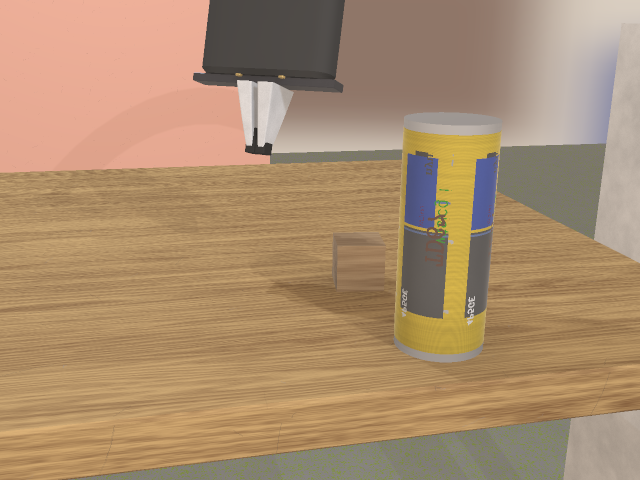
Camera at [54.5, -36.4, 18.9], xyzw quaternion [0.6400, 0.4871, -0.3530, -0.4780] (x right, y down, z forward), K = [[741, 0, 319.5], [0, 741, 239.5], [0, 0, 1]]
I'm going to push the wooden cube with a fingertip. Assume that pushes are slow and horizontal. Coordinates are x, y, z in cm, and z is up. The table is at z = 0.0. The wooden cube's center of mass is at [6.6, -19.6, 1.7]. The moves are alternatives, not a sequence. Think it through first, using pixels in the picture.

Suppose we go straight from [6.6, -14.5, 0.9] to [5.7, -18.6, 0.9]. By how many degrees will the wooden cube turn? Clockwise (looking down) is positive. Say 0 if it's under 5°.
Center of mass: [358, 261]
Path: [422, 265] to [366, 266]
Looking along the push, its line passes 1.0 cm right of the center of mass.
Pushing on the right turns it counterclockwise.
Answer: -33

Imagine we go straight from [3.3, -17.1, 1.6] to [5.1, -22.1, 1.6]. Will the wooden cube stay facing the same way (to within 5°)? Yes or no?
Center of mass: [358, 261]
Path: [374, 247] to [318, 259]
Looking along the push, its line passes 2.3 cm right of the center of mass.
Pushing on the right turns it counterclockwise.
Answer: No

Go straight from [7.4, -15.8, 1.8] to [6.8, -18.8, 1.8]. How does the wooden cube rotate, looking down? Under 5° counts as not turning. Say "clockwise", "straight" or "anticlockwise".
Center of mass: [358, 261]
Path: [409, 259] to [368, 260]
Looking along the push, its line passes 0.1 cm left of the center of mass.
That leaves almost no lever to turn it.
Answer: straight

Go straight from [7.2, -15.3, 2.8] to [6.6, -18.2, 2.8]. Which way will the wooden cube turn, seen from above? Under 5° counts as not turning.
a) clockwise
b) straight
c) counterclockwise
Center of mass: [358, 261]
Path: [416, 244] to [376, 245]
Looking along the push, its line passes 0.2 cm right of the center of mass.
That leaves almost no lever to turn it.
Answer: b
